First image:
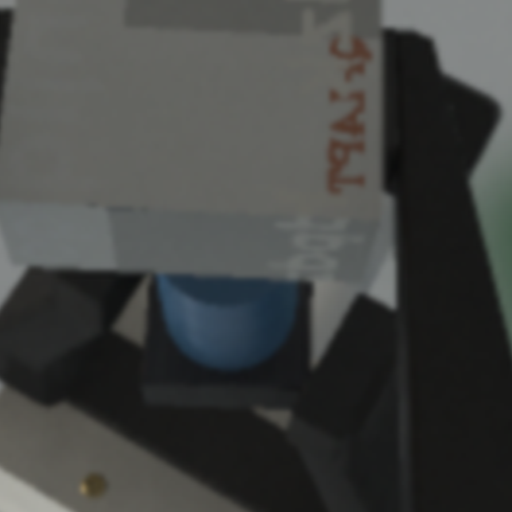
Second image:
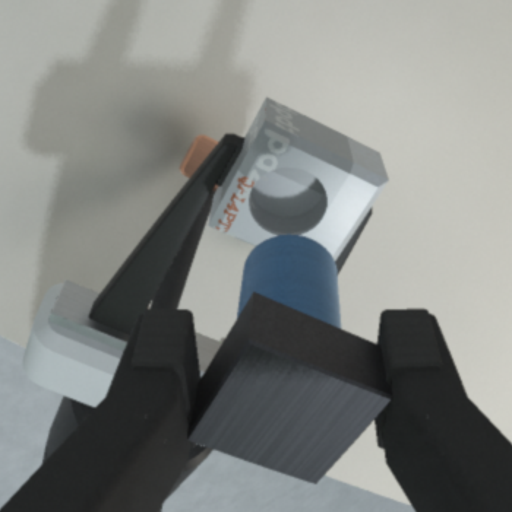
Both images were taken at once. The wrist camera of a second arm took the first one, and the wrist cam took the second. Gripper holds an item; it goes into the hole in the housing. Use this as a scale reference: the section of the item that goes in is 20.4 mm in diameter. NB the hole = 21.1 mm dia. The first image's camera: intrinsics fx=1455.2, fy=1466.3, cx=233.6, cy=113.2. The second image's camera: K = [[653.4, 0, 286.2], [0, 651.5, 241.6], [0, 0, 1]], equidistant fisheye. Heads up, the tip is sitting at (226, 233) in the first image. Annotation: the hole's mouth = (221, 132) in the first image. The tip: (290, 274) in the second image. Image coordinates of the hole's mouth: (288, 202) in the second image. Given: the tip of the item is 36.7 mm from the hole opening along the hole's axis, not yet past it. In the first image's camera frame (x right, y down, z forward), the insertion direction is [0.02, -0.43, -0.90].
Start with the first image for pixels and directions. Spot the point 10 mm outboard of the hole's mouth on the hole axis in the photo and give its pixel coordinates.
(220, 168)

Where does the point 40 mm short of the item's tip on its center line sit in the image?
(230, 323)

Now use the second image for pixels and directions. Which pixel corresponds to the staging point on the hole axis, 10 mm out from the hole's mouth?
(288, 221)

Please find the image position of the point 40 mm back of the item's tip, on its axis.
(286, 407)

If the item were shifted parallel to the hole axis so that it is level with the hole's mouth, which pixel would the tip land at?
(287, 195)

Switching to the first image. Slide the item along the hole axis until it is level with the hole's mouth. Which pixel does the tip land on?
(231, 117)

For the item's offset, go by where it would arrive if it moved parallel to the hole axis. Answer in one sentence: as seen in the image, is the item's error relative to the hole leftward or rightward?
Its error is rightward.

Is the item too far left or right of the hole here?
right

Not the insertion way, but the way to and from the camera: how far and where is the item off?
1.9 mm too far from the camera

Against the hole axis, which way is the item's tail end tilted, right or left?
Right

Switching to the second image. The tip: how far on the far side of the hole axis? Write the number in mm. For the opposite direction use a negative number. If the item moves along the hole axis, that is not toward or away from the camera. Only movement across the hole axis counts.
-2.2
